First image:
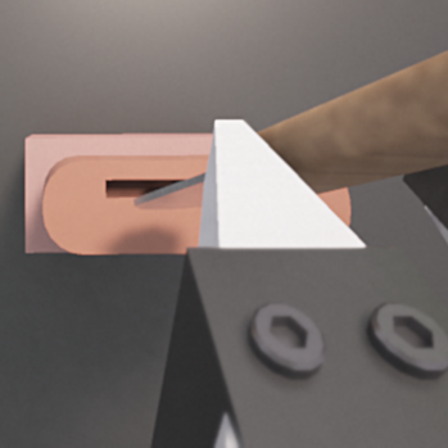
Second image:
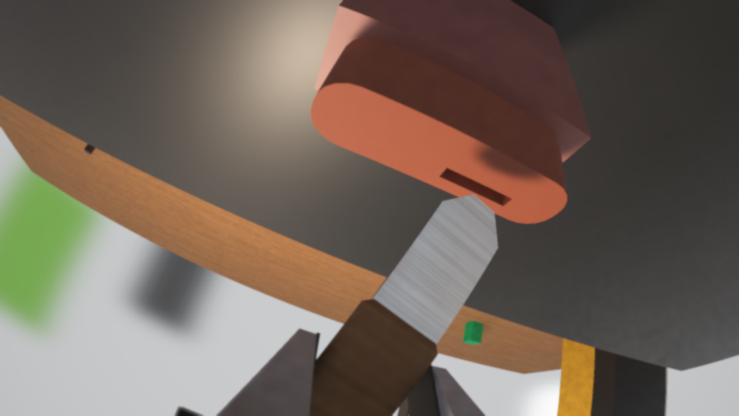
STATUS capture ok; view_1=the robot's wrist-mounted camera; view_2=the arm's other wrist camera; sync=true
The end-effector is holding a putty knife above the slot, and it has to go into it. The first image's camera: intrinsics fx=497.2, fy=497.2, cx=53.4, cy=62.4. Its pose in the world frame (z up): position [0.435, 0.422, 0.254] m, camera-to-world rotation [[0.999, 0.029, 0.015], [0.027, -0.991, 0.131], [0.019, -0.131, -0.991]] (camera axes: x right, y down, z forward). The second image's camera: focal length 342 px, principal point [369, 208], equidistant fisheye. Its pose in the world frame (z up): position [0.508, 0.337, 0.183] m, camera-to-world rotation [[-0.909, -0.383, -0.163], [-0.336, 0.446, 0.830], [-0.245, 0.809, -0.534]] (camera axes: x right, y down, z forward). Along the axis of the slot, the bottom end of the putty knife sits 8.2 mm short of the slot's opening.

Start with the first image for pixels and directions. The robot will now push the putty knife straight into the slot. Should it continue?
Not yet. Tilt the putty knife's rear end 18° left and 17° toward the bottom of the picture, pivoting on its leading end. Move the putty knife 3.9 mm toward the top of the picture. Then slide it straight in.

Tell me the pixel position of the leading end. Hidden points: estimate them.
[155, 208]

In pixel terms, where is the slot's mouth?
[149, 188]

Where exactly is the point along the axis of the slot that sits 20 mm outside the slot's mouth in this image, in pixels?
[168, 198]

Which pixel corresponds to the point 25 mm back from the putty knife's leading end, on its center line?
[214, 189]

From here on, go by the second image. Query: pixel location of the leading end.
[483, 203]

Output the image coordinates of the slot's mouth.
[476, 187]

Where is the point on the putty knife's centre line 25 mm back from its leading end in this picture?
[437, 275]

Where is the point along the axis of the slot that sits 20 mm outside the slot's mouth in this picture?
[471, 244]

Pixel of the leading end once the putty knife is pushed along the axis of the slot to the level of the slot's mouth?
[484, 181]

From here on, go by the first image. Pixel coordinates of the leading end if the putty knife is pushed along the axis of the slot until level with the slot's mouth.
[149, 203]

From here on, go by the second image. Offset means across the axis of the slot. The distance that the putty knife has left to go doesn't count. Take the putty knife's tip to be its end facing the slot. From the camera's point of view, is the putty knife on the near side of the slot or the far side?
The near side.
